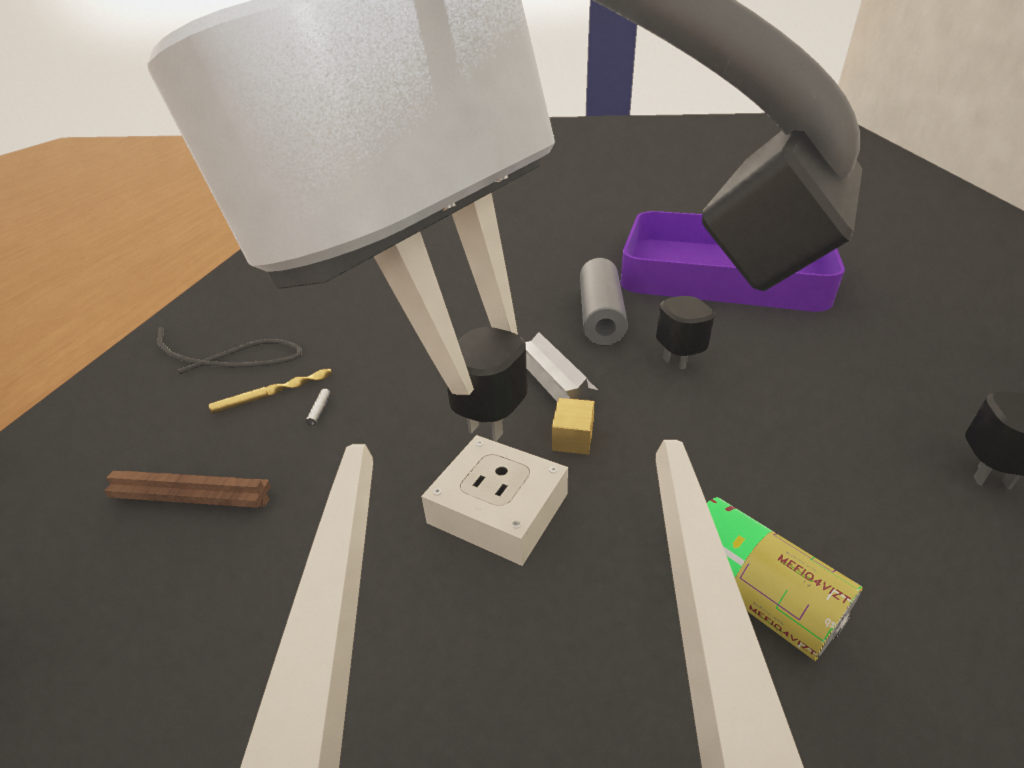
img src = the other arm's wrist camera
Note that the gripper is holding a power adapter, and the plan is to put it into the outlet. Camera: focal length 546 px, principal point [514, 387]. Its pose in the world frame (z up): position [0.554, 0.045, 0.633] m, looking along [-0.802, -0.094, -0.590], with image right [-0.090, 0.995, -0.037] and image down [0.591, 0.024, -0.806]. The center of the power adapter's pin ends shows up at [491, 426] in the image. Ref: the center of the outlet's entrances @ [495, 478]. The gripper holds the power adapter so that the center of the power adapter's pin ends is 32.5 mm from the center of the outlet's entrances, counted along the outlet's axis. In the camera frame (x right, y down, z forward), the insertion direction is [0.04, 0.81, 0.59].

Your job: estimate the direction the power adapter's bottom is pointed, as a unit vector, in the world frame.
[-0.01, 0.00, -1.00]

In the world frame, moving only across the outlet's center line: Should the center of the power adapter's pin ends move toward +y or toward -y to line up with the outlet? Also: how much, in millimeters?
0.0 mm

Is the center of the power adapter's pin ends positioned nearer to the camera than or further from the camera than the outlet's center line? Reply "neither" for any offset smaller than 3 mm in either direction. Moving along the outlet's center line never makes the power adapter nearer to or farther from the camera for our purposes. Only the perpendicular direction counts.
neither

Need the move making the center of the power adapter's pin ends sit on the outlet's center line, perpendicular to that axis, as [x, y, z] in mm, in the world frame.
[0.8, 0.0, 0.0]

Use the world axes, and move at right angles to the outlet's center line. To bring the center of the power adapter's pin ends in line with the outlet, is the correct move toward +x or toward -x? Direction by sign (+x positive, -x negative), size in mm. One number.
0.8

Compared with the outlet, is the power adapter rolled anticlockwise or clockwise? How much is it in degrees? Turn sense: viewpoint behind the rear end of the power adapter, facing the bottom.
0°
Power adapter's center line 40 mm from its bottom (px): [485, 353]
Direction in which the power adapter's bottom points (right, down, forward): [0.04, 0.80, 0.60]
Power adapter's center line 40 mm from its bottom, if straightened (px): [485, 353]
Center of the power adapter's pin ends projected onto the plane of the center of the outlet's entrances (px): [495, 477]
